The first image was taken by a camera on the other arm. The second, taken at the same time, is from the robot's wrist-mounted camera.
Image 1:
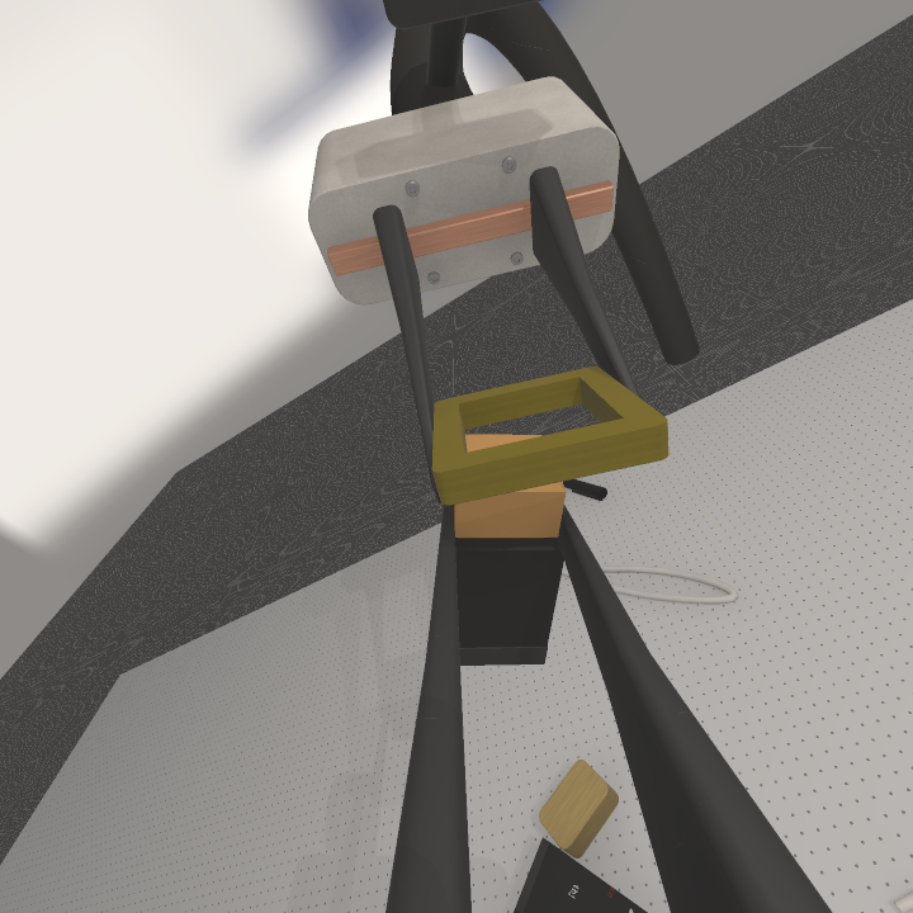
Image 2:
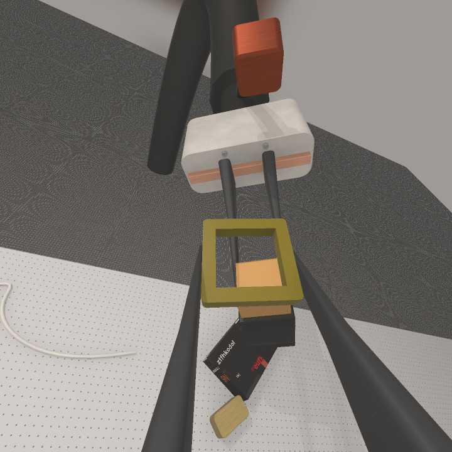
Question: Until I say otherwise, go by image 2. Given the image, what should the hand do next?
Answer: Swing the held piece's tail end 13 deg left and 9 deg to the far side, pivoting on its leading end. Shift the held piece 4.9 mm right and 6.2 mm to the near side. Then guide it straight on.
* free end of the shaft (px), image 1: [505, 455]
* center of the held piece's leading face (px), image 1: [534, 439]
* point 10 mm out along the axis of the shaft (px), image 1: [508, 420]
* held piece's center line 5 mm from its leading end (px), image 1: [530, 419]
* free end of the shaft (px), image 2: [260, 278]
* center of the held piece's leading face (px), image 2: [247, 262]
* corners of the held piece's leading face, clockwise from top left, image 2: [203, 227], [282, 226], [299, 305], [201, 308]
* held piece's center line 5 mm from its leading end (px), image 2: [248, 257]
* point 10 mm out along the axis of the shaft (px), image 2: [258, 268]
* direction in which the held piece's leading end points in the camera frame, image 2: [-0.05, 0.58, 0.81]
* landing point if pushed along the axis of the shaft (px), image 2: [249, 270]
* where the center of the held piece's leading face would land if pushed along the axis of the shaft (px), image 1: [530, 468]
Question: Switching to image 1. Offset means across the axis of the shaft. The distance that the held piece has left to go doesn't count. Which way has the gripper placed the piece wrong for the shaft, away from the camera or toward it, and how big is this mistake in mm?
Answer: Toward the camera, 4.5 mm.
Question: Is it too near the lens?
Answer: Yes
